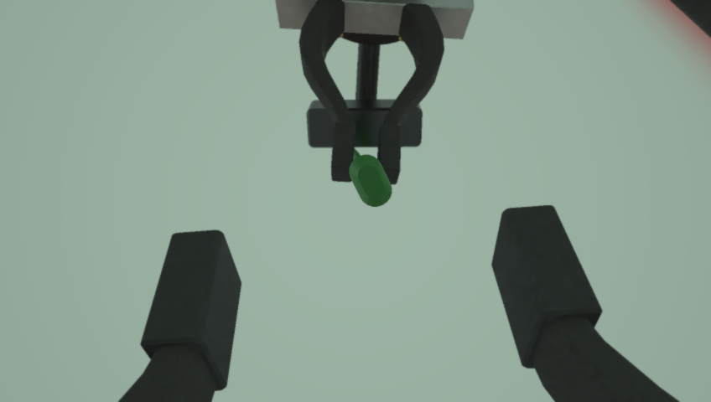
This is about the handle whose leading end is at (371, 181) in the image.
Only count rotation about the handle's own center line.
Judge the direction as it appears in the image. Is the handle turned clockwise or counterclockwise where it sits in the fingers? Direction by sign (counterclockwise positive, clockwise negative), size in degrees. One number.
+29.7

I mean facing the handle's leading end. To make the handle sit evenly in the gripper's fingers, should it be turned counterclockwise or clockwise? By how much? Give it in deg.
Clockwise, 29.7°

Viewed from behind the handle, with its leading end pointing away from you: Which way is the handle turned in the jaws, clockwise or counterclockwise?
Clockwise
